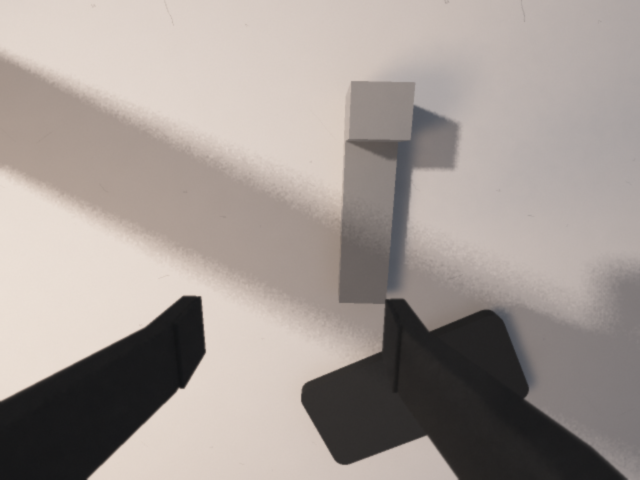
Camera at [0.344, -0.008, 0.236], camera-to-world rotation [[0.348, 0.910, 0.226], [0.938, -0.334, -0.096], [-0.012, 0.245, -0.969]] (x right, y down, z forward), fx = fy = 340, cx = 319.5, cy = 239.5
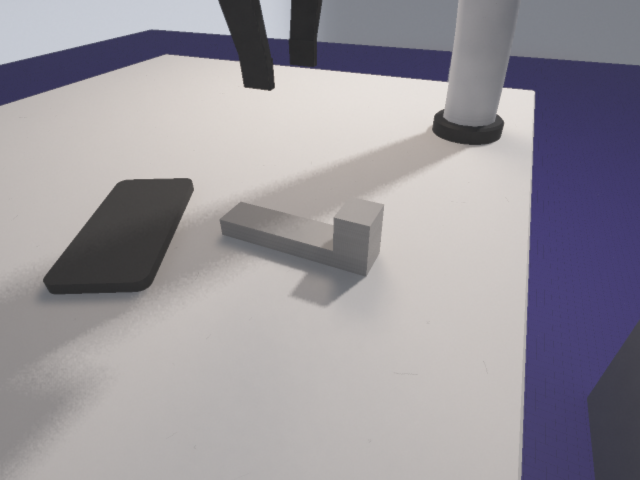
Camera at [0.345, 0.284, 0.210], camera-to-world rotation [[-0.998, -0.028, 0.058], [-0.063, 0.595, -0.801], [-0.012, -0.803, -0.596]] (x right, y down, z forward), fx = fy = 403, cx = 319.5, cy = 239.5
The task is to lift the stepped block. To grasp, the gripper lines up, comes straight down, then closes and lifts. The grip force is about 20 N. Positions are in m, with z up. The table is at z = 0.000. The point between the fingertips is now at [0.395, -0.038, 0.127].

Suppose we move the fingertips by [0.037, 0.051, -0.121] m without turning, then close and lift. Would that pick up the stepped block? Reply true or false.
false

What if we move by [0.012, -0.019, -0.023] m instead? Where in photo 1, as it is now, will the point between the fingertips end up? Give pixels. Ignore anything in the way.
[266, 336]

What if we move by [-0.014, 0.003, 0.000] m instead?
[285, 287]

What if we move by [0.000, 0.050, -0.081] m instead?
[388, 228]

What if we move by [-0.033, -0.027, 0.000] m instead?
[184, 268]
